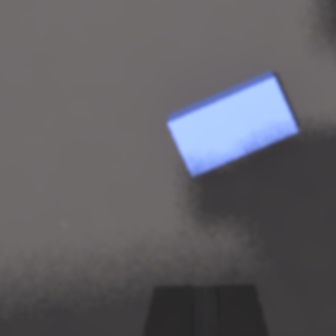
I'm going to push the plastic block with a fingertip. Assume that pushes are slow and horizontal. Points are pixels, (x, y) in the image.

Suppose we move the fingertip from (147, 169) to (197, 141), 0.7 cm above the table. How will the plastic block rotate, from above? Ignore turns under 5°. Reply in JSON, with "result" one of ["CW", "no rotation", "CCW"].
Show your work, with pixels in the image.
In the image, it goes mostly right.
The center of mass is at (232, 123).
The push's line passes through the center of mass.
Pushing right, through the center of mass, slides it with almost no turn.
Answer: {"result": "no rotation"}
